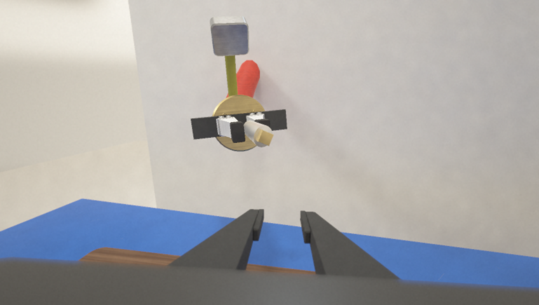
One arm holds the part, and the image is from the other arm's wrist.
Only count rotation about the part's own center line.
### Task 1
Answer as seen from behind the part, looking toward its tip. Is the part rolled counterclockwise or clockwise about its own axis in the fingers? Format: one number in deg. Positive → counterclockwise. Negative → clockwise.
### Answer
28
